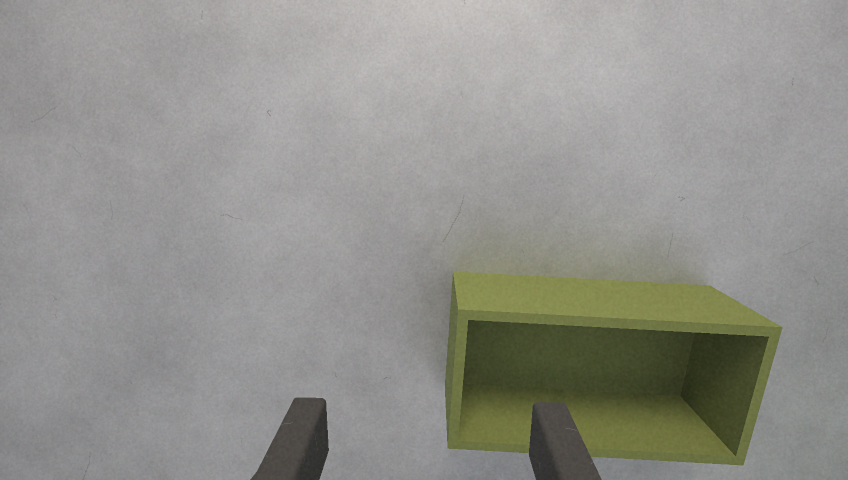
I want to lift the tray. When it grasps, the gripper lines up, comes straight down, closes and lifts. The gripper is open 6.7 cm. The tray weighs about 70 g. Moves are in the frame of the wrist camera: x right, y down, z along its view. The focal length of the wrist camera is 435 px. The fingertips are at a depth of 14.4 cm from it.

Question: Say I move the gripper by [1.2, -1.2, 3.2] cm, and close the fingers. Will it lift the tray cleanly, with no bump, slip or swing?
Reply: Yes
